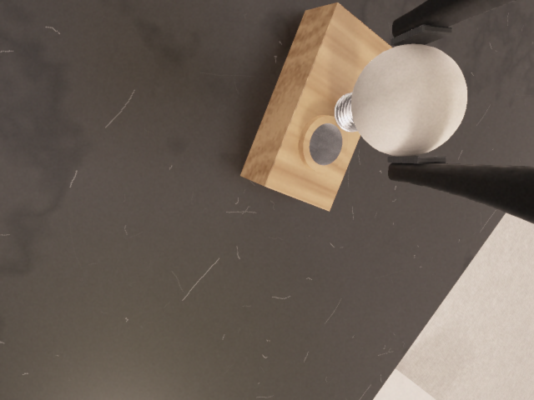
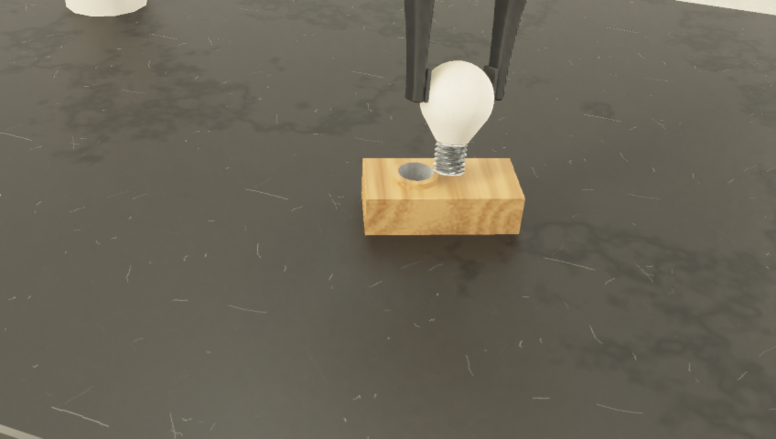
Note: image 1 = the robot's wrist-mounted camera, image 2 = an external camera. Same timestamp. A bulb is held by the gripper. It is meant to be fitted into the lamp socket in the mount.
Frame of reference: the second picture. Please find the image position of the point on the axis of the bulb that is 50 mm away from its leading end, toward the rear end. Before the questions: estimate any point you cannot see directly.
[459, 76]
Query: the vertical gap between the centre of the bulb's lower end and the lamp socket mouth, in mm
2 mm
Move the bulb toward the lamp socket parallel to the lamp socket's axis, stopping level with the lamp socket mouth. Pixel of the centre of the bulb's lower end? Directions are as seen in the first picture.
[346, 112]
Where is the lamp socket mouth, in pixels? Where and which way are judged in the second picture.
[415, 171]
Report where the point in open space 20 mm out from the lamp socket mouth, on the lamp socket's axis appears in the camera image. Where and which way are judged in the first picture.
[357, 151]
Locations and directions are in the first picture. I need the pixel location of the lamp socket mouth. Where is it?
[326, 144]
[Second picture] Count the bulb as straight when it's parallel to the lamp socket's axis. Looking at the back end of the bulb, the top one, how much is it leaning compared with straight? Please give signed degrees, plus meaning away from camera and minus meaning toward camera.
+16°
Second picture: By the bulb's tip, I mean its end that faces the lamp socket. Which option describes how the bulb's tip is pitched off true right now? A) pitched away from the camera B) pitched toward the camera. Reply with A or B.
B
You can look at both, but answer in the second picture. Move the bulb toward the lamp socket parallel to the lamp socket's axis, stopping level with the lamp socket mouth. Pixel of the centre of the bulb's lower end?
[448, 175]
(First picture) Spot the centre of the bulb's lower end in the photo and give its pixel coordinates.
[350, 112]
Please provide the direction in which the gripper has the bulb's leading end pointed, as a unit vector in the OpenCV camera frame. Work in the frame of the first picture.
[-0.31, -0.11, 0.95]
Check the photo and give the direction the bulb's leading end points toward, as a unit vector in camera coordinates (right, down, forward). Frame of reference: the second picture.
[-0.08, 0.94, 0.34]
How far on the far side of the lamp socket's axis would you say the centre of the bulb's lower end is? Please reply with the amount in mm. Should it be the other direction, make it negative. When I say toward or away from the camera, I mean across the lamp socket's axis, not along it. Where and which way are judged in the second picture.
-1
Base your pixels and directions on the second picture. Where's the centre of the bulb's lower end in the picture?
[448, 171]
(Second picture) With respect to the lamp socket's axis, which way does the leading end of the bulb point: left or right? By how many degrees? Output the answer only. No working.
Left, 1°
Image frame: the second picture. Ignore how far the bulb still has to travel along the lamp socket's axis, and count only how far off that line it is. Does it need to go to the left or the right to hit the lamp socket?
left
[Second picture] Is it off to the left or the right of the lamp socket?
right
